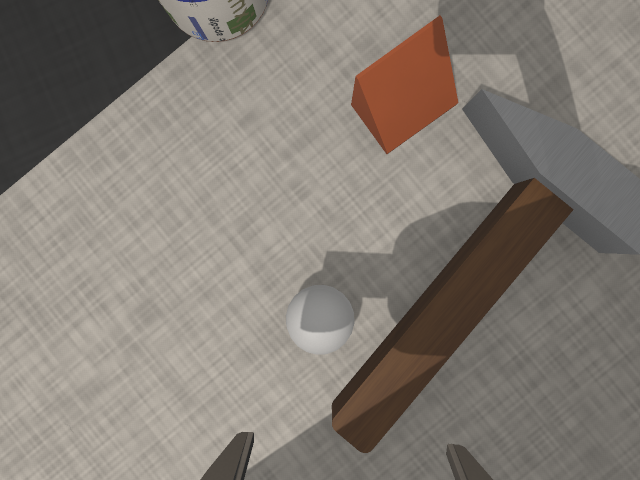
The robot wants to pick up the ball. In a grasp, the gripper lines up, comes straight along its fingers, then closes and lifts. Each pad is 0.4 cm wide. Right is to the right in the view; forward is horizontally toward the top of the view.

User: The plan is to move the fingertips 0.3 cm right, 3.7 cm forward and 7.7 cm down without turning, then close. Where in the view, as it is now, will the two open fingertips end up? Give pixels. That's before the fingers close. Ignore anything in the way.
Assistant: [286, 296] and [407, 302]

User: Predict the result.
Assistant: A finger catches its edge, and pushes it aside.

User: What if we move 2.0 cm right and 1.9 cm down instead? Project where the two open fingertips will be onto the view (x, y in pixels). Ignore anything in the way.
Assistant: [315, 412] and [484, 422]

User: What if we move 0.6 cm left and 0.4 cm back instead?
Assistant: [236, 447] and [428, 458]

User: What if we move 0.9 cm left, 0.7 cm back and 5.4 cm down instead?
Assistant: [257, 393] and [392, 401]

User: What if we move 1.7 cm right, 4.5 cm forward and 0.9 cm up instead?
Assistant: [303, 308] and [510, 318]
